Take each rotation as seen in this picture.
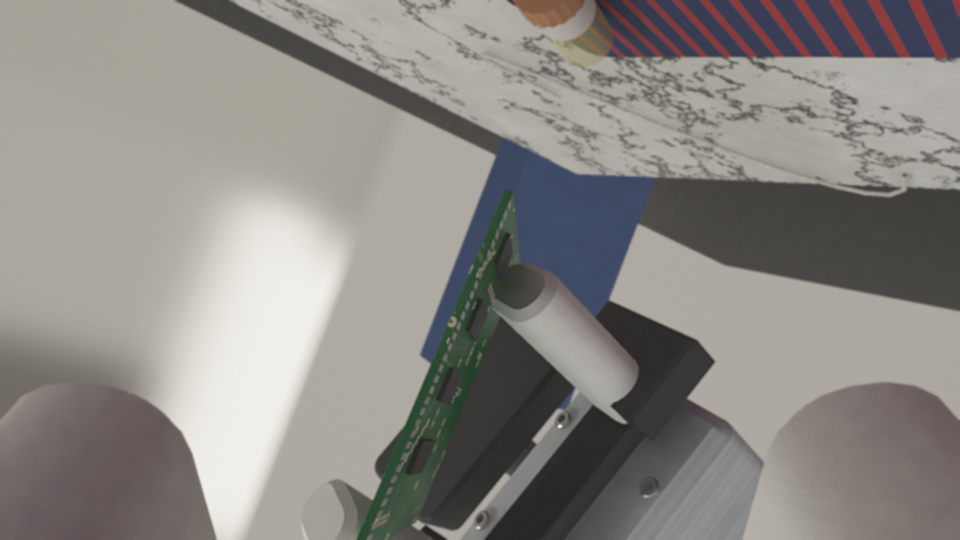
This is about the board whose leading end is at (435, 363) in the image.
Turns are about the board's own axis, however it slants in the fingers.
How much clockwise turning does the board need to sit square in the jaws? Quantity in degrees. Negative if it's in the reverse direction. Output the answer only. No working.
+18
